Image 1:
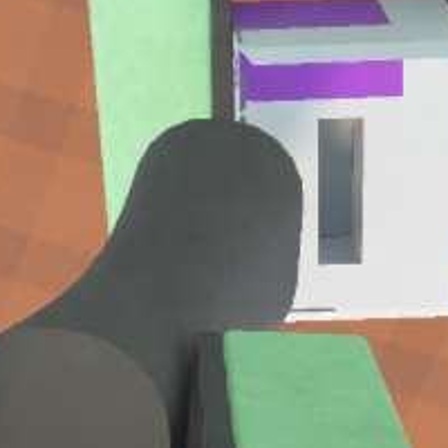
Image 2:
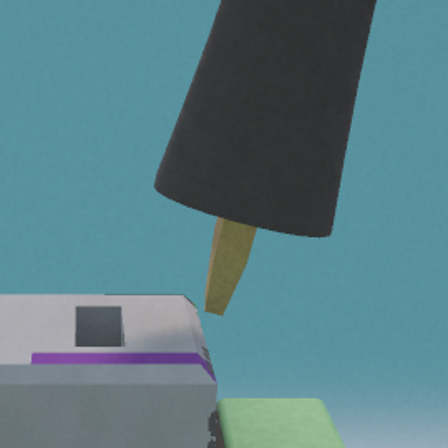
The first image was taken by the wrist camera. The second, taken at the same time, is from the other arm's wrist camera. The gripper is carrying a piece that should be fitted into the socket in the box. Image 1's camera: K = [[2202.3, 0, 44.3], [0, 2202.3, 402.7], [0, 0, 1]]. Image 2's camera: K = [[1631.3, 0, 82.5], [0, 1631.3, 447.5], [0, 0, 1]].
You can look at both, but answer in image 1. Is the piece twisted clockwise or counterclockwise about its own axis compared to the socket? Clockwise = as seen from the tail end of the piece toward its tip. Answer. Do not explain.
Clockwise

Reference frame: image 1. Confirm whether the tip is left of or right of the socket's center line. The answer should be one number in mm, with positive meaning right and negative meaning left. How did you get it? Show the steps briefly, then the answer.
Tip at (234, 206), socket at (340, 192)
Gap along the axis ≈ 1.3 mm
Pushed straight in, it lands at (233, 201)
Its miss has a component of 105.9 px left
Scale that way ≈ 15.07 px/mm
Offset = 105.9 / 15.07 = 7.0 mm
Answer: -7.0
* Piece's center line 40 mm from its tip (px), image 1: (85, 432)
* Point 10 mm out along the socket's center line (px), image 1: (356, 237)
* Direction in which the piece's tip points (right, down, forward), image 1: [0.26, -0.36, 0.89]
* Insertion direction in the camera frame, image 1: [0.03, -0.37, 0.93]
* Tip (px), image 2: (213, 303)
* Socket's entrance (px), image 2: (99, 325)
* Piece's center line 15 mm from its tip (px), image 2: (280, 66)
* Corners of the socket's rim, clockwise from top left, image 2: (75, 306), (121, 306), (125, 346), (74, 346)
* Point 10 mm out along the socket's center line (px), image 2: (99, 165)
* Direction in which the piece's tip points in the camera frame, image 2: [-0.24, 0.92, 0.32]
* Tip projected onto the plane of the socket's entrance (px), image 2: (213, 324)

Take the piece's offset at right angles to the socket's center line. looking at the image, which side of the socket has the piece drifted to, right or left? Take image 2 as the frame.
right
